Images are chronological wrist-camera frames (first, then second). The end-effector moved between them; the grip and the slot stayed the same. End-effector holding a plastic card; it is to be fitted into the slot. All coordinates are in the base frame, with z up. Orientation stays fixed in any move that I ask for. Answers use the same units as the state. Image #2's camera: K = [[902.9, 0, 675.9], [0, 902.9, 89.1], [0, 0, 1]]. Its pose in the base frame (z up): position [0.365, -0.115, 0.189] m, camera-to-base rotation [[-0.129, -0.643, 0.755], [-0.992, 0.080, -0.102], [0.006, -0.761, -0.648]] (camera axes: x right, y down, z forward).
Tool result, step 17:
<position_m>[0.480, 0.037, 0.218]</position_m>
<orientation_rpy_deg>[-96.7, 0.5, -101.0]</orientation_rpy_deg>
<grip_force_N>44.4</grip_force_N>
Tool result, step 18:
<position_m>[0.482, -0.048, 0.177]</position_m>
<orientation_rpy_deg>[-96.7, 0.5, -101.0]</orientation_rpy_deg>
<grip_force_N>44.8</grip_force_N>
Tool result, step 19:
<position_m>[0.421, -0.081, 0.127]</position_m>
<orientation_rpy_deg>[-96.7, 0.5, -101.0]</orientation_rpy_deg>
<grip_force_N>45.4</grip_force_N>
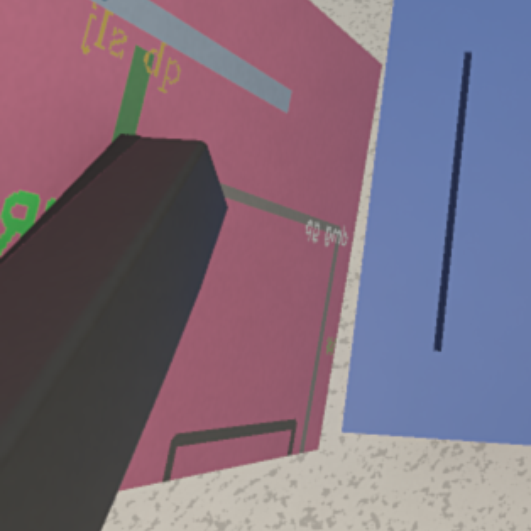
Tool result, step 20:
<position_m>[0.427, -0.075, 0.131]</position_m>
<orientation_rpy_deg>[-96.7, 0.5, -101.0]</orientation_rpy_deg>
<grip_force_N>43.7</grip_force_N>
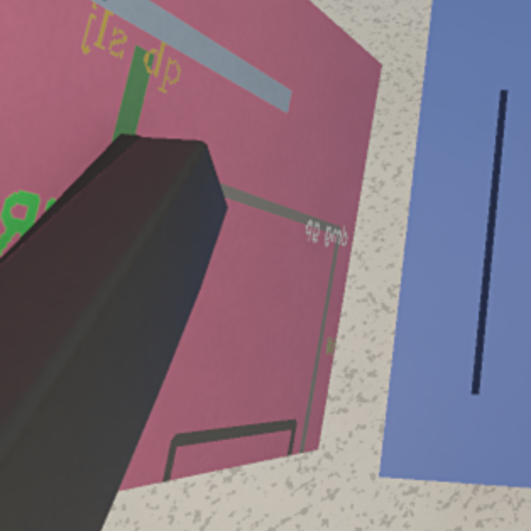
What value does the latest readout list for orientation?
[-96.7, 0.5, -101.0]
